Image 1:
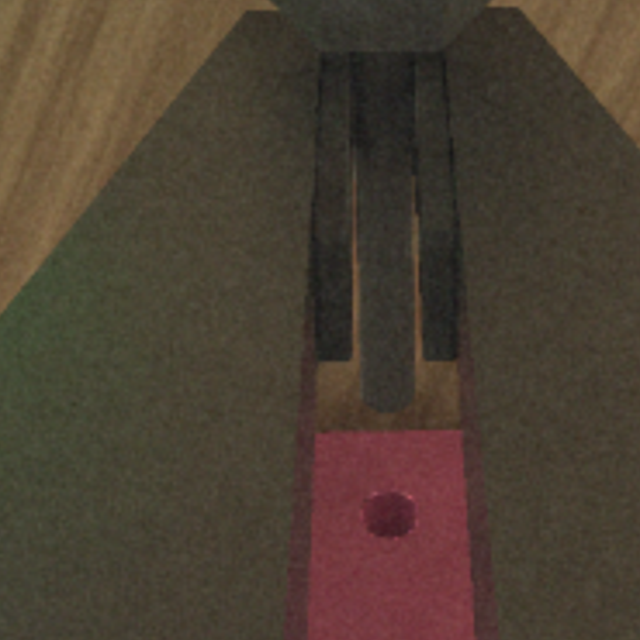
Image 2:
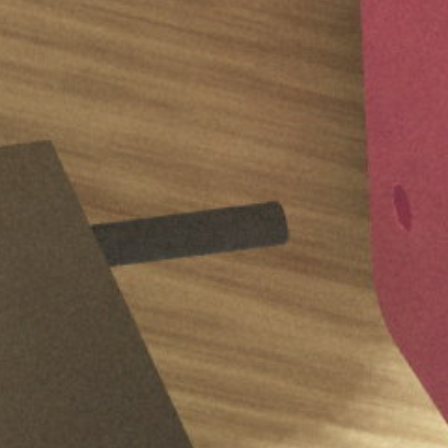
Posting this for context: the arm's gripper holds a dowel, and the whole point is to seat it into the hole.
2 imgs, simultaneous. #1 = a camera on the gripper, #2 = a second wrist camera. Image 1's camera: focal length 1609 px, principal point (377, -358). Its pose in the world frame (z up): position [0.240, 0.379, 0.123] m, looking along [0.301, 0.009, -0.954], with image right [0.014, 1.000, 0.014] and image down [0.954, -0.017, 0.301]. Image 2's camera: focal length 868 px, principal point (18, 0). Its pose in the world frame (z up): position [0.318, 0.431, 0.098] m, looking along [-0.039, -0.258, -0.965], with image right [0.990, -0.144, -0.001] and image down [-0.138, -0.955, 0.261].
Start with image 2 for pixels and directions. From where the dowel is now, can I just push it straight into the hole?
Yes. It's lined up and straight, so slide it straight in.
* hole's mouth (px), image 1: (389, 513)
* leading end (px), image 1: (387, 394)
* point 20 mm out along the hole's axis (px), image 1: (386, 319)
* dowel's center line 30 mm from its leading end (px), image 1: (383, 78)
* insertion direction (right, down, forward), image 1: [0.01, 0.95, 0.30]
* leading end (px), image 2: (282, 222)
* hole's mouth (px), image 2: (401, 207)
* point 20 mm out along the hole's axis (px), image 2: (211, 231)
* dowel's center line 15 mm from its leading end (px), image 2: (141, 240)
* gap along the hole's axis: 12 mm
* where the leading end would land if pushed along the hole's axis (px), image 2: (401, 207)
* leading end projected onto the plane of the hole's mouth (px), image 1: (389, 513)
